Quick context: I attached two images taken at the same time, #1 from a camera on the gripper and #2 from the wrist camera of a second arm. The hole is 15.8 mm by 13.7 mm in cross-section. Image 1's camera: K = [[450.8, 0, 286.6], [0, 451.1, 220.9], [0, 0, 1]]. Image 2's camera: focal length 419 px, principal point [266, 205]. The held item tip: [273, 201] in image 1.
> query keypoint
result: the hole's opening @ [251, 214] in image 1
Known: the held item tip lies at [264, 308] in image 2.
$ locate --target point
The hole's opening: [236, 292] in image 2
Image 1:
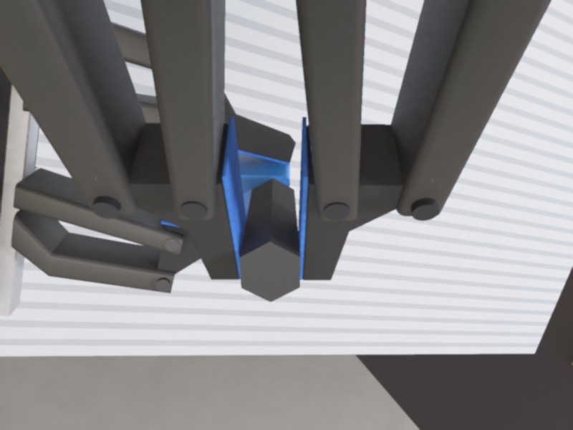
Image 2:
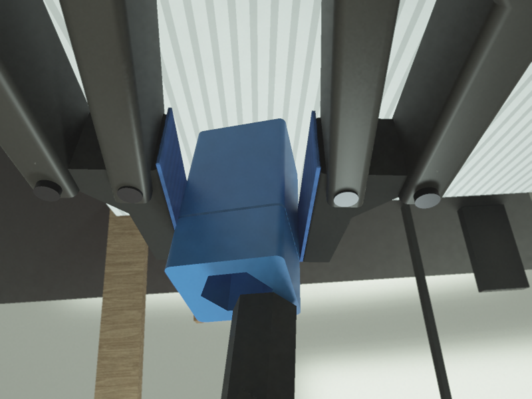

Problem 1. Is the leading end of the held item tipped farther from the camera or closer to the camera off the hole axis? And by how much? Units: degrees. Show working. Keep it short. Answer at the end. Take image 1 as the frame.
Leading end at [273, 201]
30 mm back along its center line: [271, 246]
If it were straight, that would be at [268, 241]
The difference has a component of 4.1 px farther from the camera
At about 3.95 px/mm, that's 4.1 / 3.95 = 1.0 mm
Its rear end leans asin(1.0 / 30) = 2° that way, so its leading end points closer to the camera
=> 2° closer
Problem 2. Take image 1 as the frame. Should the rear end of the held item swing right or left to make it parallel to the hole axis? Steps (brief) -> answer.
Leading end at [273, 201]
30 mm back along its center line: [271, 246]
If it were straight, that would be at [268, 241]
The difference has a component of 3.5 px right
At about 4.3 px/mm, that's 3.5 / 4.3 = 0.8 mm
Its rear end leans asin(0.8 / 30) = 2° that way, so its leading end points left
=> left
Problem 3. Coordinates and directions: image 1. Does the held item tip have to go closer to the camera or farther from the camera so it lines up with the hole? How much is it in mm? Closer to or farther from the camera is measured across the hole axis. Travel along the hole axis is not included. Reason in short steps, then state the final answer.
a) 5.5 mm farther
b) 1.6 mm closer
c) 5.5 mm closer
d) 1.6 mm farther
Image 1: leading end at [273, 201], hole at [251, 214]
Image 2: leading end at [264, 308], hole at [236, 292]
Let g be the gap along the axis, d the offset away from image 1's camera, and s the offset to the right in image 1
s ≈ 5.6 mm
In image 1 it looks -5.3 mm out along the axis: 0.35 g + 0.94 d - 0.05 s = -5.3
In image 2 it looks 2.7 mm out along the axis: 0.85 g + 0.09 d + 0.52 s = 2.7
Solving: g = 0.3 mm, d = -5.5 mm
=> a
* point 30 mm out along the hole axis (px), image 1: [241, 257]
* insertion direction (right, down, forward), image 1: [0.01, -0.36, 0.93]
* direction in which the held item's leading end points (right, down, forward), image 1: [-0.01, -0.39, 0.92]
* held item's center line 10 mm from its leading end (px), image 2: [260, 352]
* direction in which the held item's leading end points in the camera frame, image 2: [0.07, -0.74, 0.67]
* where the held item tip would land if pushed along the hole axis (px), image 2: [264, 306]
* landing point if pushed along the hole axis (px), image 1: [273, 200]
